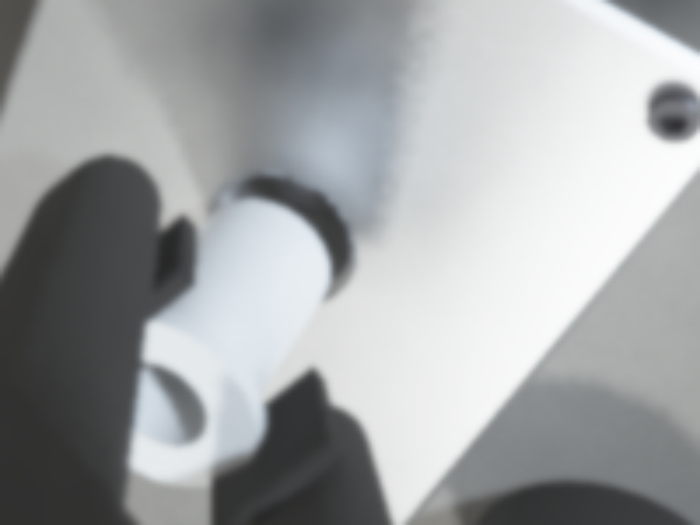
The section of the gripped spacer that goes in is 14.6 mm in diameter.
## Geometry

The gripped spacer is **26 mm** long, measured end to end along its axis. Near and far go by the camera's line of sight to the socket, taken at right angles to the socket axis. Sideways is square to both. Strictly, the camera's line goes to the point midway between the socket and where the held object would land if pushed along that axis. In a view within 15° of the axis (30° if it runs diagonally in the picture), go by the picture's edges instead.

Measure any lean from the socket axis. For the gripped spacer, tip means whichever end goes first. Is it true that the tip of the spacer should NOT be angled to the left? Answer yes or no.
no
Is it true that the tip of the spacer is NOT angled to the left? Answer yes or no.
yes
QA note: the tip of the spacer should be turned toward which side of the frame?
Left
